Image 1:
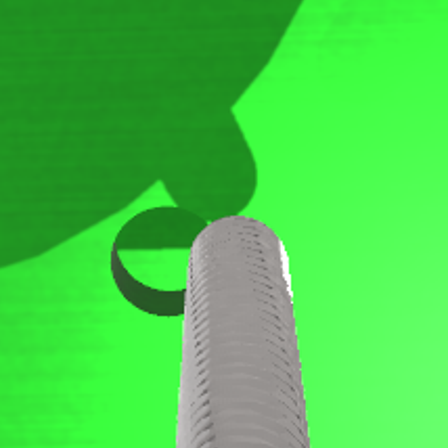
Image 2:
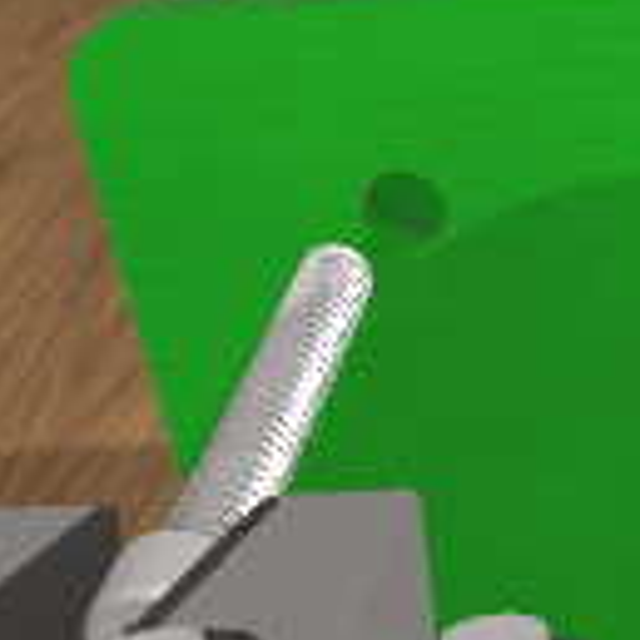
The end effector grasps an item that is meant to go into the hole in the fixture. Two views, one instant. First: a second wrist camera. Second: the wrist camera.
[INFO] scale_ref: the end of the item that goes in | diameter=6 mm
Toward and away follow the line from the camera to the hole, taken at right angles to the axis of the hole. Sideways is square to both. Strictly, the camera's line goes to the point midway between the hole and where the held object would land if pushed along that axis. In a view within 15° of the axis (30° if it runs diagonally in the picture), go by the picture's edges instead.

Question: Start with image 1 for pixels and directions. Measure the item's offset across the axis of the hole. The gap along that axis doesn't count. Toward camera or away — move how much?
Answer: 2.4 mm away from the camera.
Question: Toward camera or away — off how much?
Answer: 2.4 mm toward the camera.
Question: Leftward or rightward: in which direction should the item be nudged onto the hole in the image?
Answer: Leftward
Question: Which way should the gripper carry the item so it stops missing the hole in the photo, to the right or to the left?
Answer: It should carry it to the left.
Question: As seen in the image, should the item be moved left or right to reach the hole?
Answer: Left
